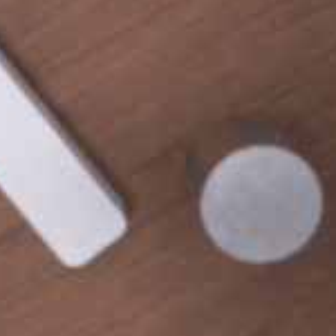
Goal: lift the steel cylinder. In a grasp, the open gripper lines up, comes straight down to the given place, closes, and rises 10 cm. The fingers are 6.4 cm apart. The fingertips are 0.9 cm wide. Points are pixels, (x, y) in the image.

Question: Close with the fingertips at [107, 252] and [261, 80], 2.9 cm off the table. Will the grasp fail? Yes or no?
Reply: Yes
